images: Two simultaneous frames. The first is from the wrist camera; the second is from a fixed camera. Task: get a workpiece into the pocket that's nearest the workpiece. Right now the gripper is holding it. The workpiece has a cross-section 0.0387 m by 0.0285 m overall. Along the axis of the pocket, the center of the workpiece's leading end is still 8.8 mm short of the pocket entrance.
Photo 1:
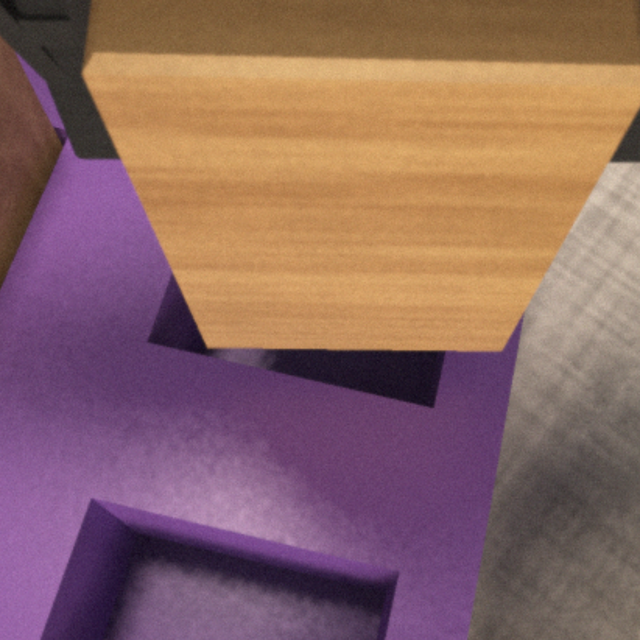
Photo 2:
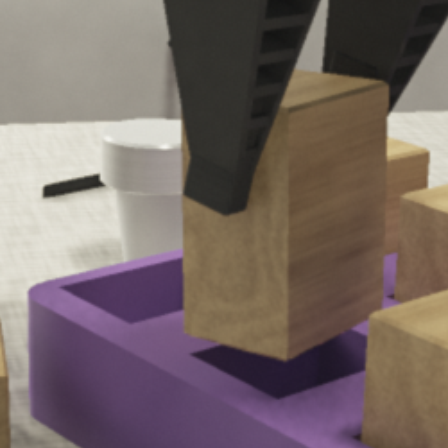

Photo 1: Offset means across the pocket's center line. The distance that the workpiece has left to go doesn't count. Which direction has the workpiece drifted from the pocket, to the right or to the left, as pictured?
It has drifted to the right.
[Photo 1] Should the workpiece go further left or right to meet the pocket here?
left
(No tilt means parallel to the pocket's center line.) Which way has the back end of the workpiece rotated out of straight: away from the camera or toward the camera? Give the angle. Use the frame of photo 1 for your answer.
Toward the camera, 3°
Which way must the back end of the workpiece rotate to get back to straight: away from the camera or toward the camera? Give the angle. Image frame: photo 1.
Away from the camera, 3°
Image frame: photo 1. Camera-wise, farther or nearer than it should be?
Nearer
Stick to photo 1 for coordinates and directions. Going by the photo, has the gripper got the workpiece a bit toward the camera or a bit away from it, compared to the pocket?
A bit toward the camera, 0.9 mm.
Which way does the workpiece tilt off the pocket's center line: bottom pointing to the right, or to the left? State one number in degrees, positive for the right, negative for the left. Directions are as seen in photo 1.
1
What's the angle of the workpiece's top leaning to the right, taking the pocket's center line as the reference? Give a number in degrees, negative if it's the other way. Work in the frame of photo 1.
-1
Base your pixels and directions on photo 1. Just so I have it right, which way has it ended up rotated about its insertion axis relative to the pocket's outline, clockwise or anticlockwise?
Anticlockwise
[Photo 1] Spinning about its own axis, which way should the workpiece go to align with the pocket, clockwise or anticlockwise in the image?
It should go clockwise.
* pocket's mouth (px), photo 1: [316, 278]
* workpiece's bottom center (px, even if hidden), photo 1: [355, 254]
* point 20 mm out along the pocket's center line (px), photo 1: [314, 204]
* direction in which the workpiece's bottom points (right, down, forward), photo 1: [-0.03, 0.31, 0.95]
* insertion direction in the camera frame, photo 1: [-0.04, 0.36, 0.93]
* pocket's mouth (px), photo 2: [300, 354]
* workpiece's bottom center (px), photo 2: [285, 325]
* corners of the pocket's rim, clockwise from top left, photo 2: [188, 354], [320, 315], [411, 355], [278, 399]
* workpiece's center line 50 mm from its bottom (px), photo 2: [287, 112]
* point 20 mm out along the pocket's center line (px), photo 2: [304, 274]
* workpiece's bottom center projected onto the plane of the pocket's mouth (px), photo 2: [284, 360]
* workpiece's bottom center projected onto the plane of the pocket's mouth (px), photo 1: [354, 284]
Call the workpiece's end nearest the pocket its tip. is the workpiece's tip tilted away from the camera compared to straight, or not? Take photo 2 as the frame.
no
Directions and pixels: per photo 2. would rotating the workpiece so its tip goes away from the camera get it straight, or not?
yes
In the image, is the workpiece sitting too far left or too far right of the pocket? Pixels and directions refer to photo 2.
Left
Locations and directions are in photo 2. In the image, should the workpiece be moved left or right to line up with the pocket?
Right
